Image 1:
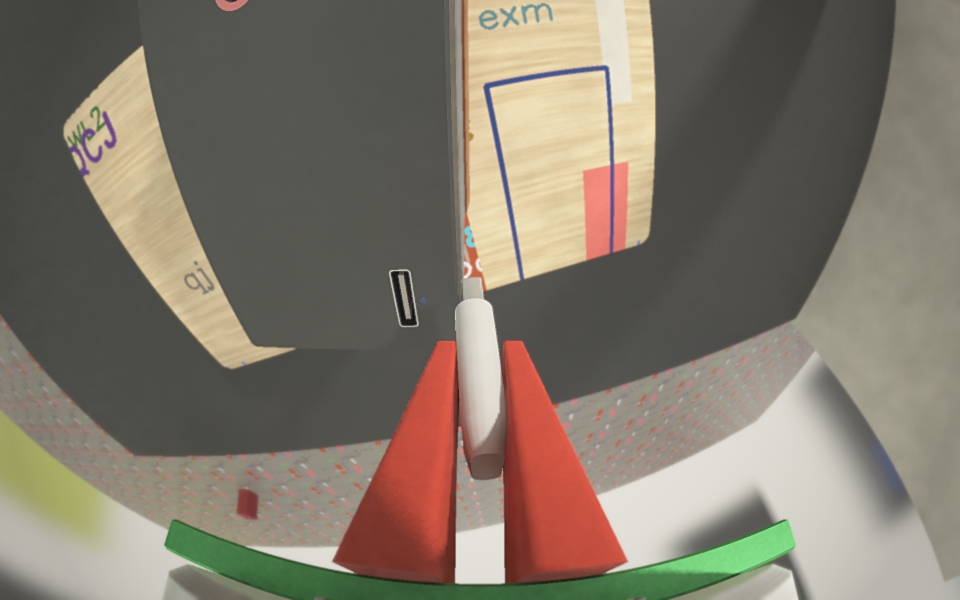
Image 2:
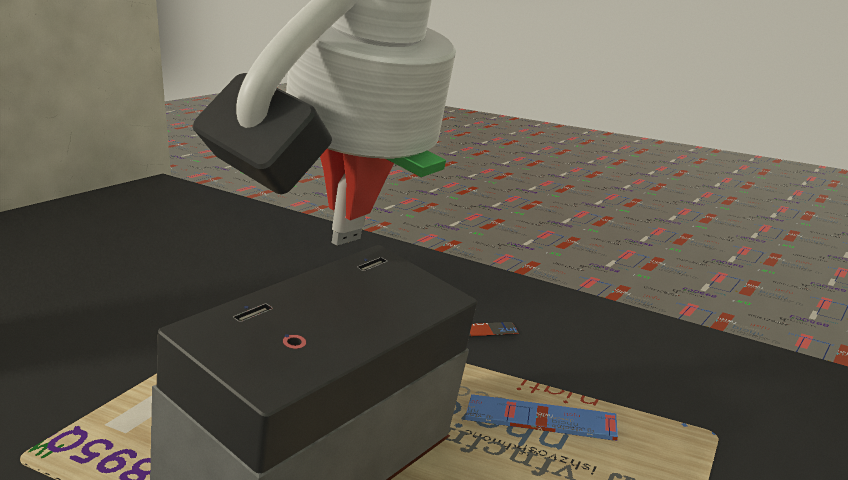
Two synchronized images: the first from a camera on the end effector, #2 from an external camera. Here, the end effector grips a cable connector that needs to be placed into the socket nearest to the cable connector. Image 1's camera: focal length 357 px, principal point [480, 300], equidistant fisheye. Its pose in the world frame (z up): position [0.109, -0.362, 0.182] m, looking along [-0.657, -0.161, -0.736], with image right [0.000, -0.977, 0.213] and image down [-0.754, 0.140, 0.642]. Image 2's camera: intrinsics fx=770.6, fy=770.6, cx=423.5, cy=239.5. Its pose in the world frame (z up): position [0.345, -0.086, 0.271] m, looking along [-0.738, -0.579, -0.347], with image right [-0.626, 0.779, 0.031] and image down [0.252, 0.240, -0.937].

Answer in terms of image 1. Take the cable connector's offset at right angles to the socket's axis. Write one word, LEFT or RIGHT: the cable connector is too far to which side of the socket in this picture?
RIGHT
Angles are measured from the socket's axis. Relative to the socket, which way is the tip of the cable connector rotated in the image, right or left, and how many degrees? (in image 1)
Left, 3.6 degrees
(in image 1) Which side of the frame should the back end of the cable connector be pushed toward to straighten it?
Left
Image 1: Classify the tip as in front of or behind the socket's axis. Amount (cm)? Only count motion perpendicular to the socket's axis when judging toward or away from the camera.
0.65 cm in front
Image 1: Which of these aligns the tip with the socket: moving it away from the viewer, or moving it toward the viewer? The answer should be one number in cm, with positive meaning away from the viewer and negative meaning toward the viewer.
+0.65
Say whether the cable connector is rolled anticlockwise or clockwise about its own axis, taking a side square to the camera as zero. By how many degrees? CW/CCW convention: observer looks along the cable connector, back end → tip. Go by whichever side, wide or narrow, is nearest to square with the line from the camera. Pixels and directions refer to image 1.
2.9 deg clockwise
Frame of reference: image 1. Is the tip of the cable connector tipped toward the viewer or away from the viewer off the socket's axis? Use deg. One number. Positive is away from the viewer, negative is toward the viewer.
-3.0
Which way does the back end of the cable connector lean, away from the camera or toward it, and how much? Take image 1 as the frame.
Away from the camera, 3.0 degrees.
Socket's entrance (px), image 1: [404, 300]
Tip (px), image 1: [471, 306]
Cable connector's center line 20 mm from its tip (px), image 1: [477, 374]
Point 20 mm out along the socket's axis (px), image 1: [394, 356]
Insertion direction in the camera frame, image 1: [-0.03, -0.66, 0.75]
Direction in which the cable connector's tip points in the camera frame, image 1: [-0.08, -0.70, 0.71]
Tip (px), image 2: [346, 240]
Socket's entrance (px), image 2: [372, 264]
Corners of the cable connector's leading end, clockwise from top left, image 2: [331, 242], [355, 236], [360, 238], [337, 245]
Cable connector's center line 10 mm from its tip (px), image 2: [348, 224]
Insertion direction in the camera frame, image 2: [-0.18, 0.88, 0.45]
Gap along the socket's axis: 0.74 cm
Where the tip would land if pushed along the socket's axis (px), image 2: [344, 252]
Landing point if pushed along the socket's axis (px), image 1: [471, 288]
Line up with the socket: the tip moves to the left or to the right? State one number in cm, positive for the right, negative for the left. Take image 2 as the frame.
+1.66
